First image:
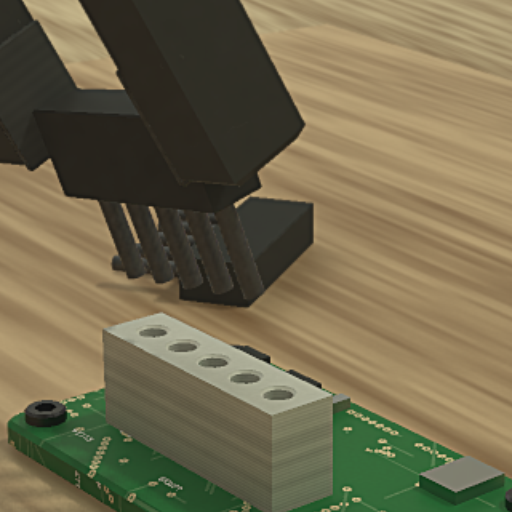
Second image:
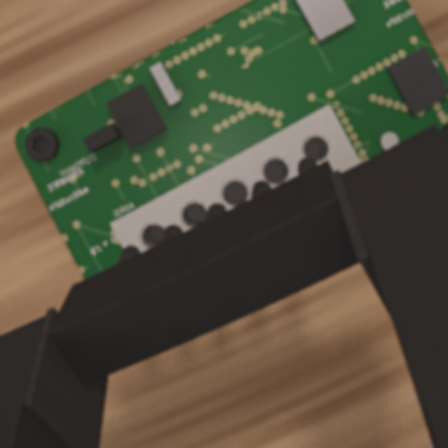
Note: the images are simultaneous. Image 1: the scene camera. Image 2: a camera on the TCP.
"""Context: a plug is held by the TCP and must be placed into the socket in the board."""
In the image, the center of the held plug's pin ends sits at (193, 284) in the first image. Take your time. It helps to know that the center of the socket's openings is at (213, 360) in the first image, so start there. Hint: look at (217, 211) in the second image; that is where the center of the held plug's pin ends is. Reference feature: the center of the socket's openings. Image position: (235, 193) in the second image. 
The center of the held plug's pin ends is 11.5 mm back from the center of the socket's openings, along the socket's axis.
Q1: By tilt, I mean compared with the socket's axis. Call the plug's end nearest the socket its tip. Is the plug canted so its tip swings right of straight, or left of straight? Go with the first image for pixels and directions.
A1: Right
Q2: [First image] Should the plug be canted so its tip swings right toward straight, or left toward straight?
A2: Left
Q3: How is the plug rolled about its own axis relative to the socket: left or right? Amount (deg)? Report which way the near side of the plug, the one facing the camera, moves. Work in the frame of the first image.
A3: 0.0°
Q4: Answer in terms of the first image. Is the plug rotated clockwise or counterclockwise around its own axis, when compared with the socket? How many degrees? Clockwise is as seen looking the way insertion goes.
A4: 0.0°
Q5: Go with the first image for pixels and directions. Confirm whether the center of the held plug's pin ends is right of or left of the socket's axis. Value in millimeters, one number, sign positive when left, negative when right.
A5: +2.7
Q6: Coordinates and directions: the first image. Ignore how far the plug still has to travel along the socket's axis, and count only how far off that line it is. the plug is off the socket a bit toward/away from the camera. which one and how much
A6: away, 2.7 mm
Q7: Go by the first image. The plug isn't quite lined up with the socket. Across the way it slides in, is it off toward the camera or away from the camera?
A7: away
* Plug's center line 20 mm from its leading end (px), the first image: (149, 164)
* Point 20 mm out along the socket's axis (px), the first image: (210, 237)
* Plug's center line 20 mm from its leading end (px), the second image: (207, 266)
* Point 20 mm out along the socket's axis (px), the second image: (237, 199)
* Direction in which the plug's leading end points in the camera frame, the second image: [0.11, -0.23, 0.97]
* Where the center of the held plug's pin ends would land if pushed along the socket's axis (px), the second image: (217, 207)
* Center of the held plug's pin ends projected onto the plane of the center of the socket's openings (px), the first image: (195, 354)
